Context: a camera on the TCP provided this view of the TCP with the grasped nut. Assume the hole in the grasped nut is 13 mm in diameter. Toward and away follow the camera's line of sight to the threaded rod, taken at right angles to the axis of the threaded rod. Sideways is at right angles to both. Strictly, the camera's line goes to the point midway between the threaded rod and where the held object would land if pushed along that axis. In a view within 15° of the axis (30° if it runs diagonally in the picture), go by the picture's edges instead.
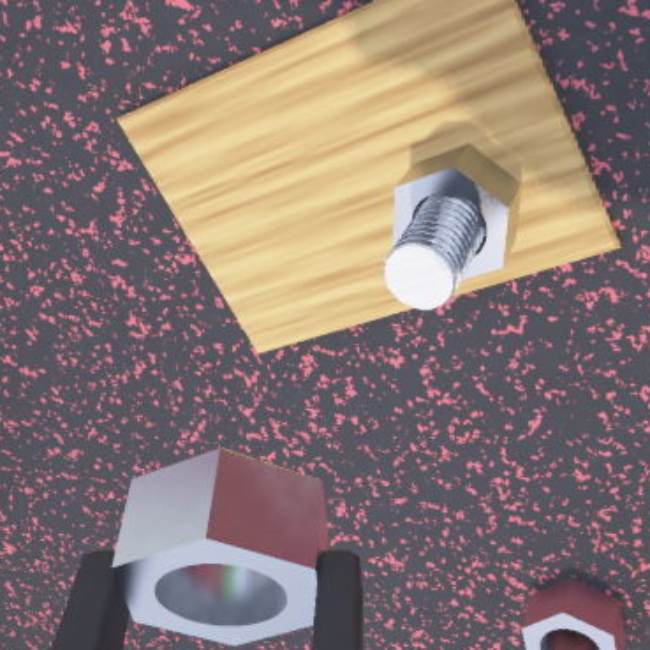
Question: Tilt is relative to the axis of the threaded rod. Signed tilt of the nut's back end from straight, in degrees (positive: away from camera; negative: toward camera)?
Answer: +6.8°
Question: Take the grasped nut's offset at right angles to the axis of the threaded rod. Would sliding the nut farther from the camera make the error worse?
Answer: No
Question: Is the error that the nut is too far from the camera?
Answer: No
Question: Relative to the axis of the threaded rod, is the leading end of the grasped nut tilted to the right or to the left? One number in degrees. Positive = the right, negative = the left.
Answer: -21.7
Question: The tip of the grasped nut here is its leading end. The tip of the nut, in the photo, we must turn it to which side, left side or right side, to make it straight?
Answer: right
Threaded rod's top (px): (418, 278)
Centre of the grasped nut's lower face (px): (234, 506)
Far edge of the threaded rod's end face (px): (401, 303)
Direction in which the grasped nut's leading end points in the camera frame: [0.00, -0.74, 0.67]
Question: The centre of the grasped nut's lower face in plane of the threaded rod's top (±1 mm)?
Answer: No
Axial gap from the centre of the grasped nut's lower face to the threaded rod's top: 59 mm
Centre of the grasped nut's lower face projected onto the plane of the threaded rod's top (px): (404, 249)
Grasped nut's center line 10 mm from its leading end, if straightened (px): (189, 574)
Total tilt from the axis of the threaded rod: 22.7 deg
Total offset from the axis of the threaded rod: 5 mm
